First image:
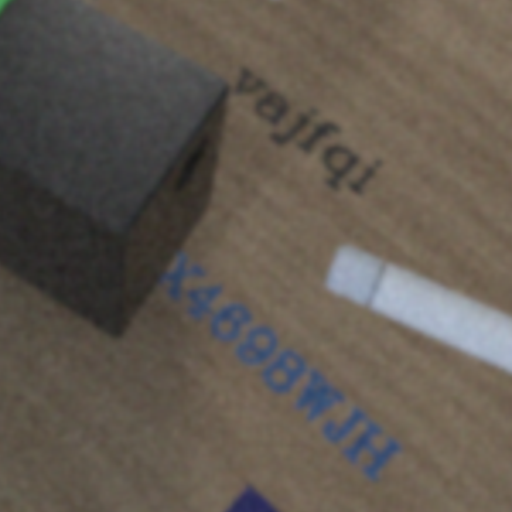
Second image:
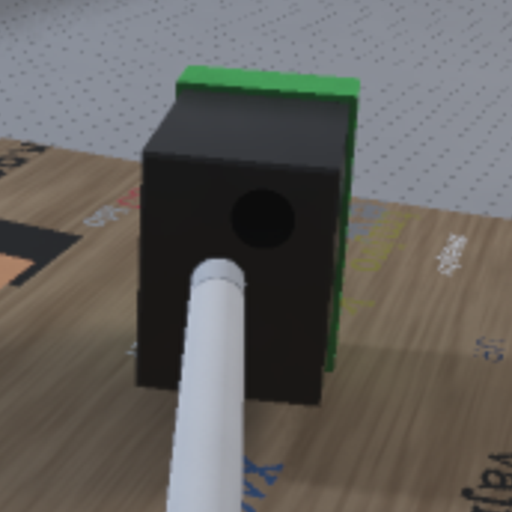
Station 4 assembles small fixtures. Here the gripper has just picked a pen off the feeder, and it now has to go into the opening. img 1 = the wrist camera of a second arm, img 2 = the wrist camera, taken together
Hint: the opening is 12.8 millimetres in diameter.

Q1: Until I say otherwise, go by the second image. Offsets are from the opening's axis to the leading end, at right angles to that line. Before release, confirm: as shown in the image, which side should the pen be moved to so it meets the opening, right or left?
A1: Right
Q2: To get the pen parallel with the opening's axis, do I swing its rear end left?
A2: yes
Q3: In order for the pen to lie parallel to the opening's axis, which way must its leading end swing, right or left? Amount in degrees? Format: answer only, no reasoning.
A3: right, 6.9 degrees
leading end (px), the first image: [332, 264]
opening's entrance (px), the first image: [191, 165]
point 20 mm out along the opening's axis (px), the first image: [279, 216]
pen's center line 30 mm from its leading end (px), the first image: [487, 334]
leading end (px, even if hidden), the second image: [218, 280]
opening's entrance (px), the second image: [262, 219]
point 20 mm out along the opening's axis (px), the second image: [250, 259]
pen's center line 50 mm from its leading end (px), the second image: [208, 438]
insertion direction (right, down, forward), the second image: [0.16, -0.18, 0.97]
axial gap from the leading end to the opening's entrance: 33.3 mm
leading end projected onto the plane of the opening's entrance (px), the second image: [243, 210]
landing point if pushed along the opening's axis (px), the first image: [181, 176]
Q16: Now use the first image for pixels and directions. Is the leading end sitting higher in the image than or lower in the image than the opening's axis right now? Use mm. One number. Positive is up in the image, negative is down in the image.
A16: -2.9
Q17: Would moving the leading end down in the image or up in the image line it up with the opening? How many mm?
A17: up, 2.9 mm
